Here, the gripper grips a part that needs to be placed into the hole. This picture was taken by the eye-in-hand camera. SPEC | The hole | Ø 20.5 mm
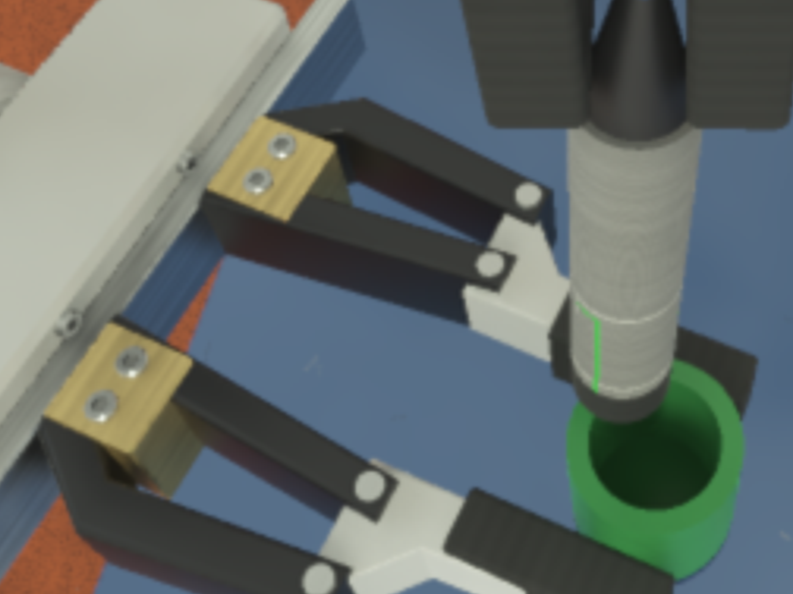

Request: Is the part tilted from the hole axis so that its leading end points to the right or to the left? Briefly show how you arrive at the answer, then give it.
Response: Leading end at (620, 377)
50 mm back along its center line: (630, 212)
If it were straight, that would be at (616, 219)
The difference has a component of 13.7 px to the right
At about 8.0 px/mm, that's 13.7 / 8.0 = 1.7 mm
Its back end leans asin(1.7 / 50) = 2° that way, so its leading end points to the left
=> left
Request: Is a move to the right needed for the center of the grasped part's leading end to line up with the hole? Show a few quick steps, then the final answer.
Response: Leading end at (620, 377), hole at (654, 442)
Gap along the axis ≈ 1.7 mm
Pushed straight in, it lands at (621, 381)
Its miss has a component of 33.9 px to the left
Scale that way ≈ 6.49 px/mm
Offset = 33.9 / 6.49 = 5.2 mm
=> yes
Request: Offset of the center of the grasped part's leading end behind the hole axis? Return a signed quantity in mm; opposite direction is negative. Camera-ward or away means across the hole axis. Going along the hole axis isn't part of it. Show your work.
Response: Leading end at (620, 377), hole at (654, 442)
Gap along the axis ≈ 1.7 mm
Pushed straight in, it lands at (621, 381)
Its miss has a component of 60.3 px away from the viewer
Scale that way ≈ 6.33 px/mm
Offset = 60.3 / 6.33 = 9.5 mm
=> 9.5
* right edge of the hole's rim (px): (722, 441)
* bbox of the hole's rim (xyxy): [587, 377, 722, 510]
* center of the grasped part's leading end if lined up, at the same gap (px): (655, 438)
